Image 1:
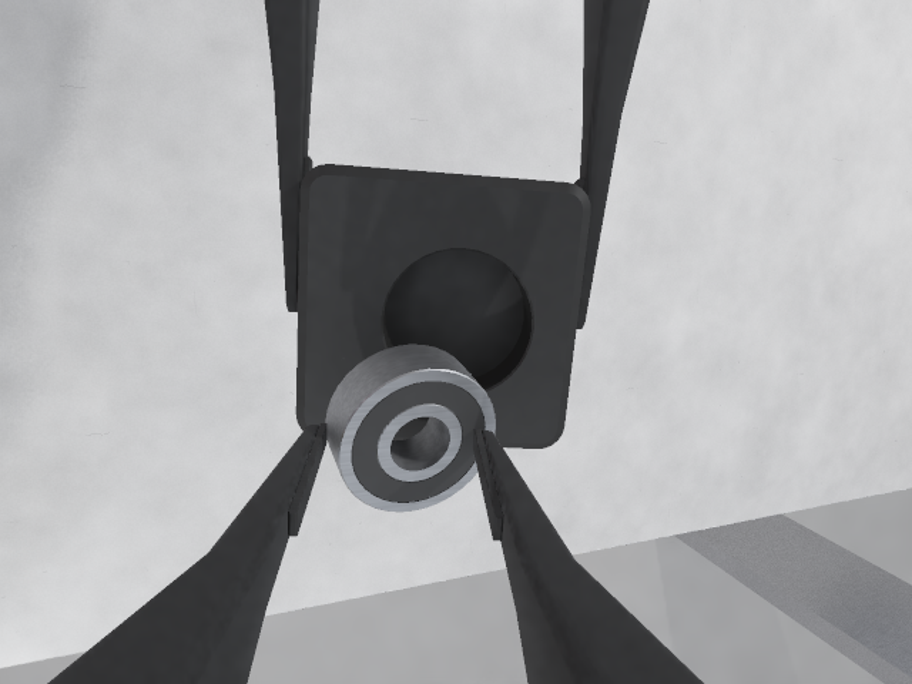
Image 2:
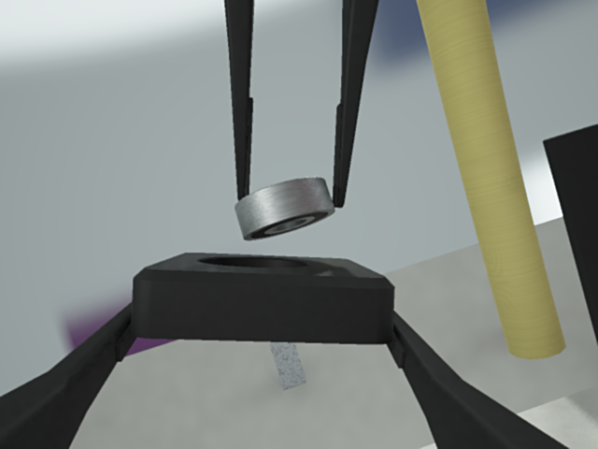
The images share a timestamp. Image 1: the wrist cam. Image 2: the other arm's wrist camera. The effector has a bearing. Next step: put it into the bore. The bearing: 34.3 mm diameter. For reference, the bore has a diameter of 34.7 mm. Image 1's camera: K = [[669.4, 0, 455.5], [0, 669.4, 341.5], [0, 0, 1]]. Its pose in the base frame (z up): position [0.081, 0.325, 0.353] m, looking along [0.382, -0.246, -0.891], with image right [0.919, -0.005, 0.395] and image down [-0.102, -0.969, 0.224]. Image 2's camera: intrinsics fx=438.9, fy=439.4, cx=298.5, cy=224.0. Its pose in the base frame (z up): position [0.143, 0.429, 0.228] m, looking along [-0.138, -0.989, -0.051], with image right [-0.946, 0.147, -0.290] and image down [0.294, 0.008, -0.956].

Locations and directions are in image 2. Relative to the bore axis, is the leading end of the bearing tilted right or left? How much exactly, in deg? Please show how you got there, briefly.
Leading end at [289, 225]
10 mm back along its center line: [281, 199]
If it were straight, that would be at [291, 197]
The difference has a component of 9.2 px left
At about 2.78 px/mm, that's 9.2 / 2.78 = 3.3 mm
Its tail end leans asin(3.3 / 10) = 19° that way, so its leading end points right
Final answer: Right, 19°

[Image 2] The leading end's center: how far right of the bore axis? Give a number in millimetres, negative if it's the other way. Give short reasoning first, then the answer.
Leading end at [289, 225], bore at [253, 261]
Gap along the axis ≈ 11.7 mm
Pushed straight in, it lands at [288, 258]
Its miss has a component of 34.0 px right
Scale that way ≈ 2.97 px/mm
Offset = 34.0 / 2.97 = 11.4 mm
Final answer: 11.4

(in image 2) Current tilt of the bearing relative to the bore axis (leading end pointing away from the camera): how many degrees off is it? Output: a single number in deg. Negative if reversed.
-10

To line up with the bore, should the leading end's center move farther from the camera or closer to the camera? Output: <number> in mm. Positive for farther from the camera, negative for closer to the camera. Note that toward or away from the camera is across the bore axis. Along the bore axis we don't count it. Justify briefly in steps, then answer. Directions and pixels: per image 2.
Image 2: leading end at [289, 225], bore at [253, 261]
Image 1: leading end at [402, 415], bore at [458, 325]
Let g be the gap along the axis, d the offset away from image 2's camera, and s the offset to the right in image 2
s ≈ 11.4 mm
In image 2 it looks 13.3 mm out along the axis: 1.0 g + 0.09 d = 13.3
In image 1 it looks 15.5 mm out along the axis: 0.23 g + 0.91 d - 0.35 s = 15.5
Solving: g = 11.6 mm, d = 18.5 mm
Final answer: -18.5
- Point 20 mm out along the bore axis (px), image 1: [464, 346]
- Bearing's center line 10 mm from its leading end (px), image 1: [417, 439]
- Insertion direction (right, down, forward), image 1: [-0.06, -0.25, 0.97]
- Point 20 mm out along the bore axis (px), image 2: [256, 198]
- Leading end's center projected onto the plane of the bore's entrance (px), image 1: [403, 397]
